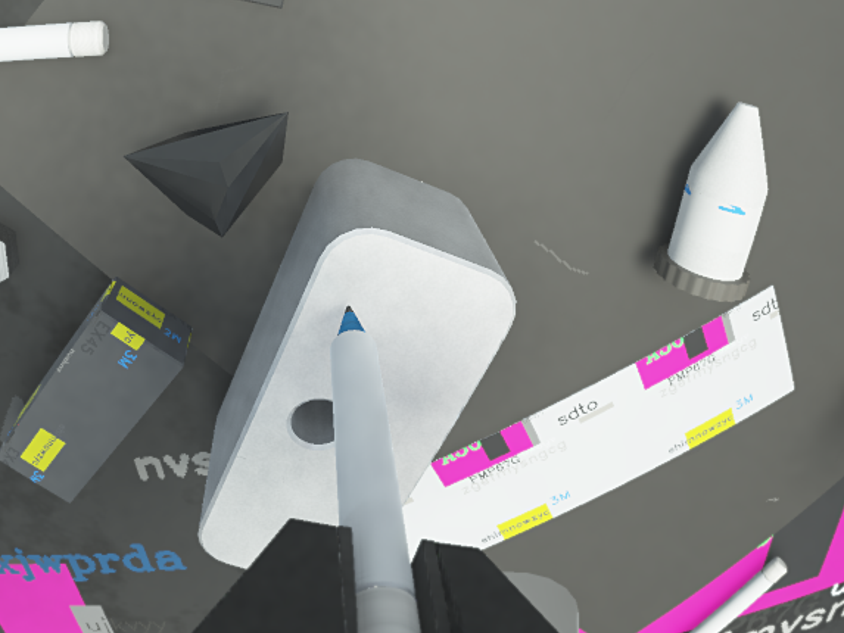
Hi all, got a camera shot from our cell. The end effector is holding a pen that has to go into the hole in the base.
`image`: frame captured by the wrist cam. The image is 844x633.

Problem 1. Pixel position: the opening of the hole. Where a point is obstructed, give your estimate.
(319, 425)

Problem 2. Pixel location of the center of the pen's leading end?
(348, 307)

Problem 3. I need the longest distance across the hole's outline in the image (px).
57 px

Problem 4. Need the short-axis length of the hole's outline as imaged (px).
45 px

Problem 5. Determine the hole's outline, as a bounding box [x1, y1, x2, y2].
[290, 401, 347, 447]

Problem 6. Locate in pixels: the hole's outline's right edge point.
(347, 423)

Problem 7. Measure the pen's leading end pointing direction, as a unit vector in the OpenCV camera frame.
[0.01, -0.38, 0.93]

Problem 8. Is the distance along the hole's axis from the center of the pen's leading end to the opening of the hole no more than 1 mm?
no

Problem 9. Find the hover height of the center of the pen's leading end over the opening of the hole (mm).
3.4 mm

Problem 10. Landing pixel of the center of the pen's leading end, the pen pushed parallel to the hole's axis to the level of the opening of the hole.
(347, 300)

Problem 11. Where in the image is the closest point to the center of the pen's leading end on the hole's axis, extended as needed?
(319, 433)

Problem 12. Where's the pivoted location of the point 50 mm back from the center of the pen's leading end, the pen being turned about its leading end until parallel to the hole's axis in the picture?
(363, 443)

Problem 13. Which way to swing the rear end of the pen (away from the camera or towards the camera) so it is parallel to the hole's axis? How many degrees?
away, 1°

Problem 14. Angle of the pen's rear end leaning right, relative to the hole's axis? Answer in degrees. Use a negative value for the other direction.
0

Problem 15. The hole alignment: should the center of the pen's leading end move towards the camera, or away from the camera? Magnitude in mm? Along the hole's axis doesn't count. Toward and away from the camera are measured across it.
away, 35.0 mm

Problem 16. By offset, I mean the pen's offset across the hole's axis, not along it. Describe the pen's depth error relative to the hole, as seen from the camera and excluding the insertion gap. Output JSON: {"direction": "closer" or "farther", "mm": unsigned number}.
{"direction": "closer", "mm": 35.0}
